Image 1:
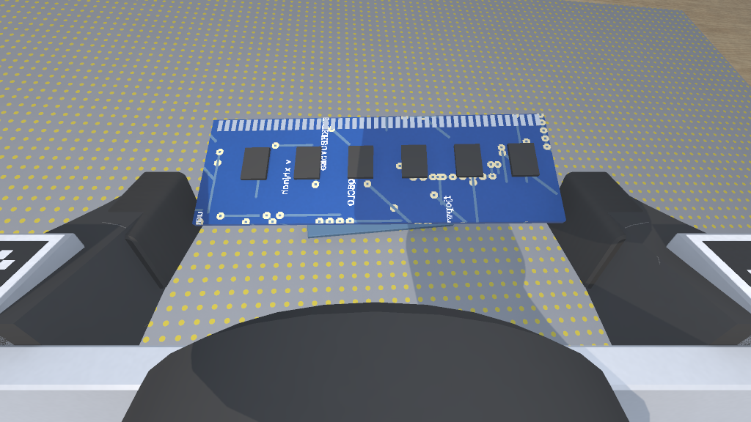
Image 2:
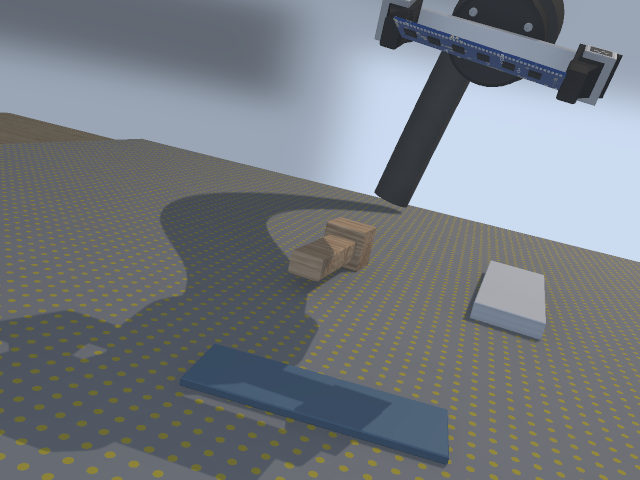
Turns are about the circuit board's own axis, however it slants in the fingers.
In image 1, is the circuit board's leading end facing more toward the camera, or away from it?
Away
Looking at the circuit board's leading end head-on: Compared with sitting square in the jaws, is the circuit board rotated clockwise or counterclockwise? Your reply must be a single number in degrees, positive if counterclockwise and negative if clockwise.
-2.1
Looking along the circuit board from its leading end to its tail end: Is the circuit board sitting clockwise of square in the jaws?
Yes
